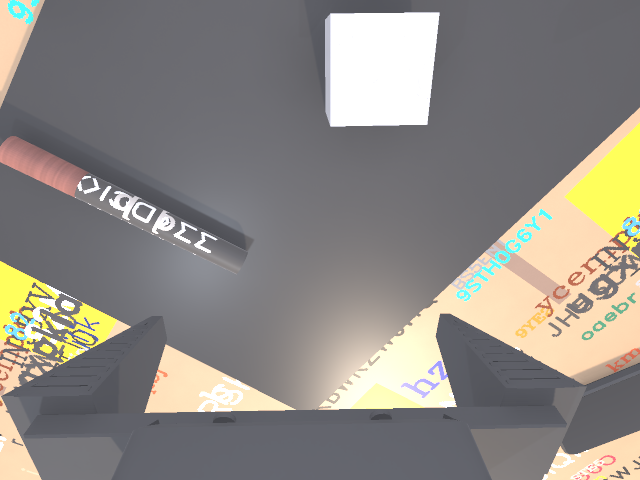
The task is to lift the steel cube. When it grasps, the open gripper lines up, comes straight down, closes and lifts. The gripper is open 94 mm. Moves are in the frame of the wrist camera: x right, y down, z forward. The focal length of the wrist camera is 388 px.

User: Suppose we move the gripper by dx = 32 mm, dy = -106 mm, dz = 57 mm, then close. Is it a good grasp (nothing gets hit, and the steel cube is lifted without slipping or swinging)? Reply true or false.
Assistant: true
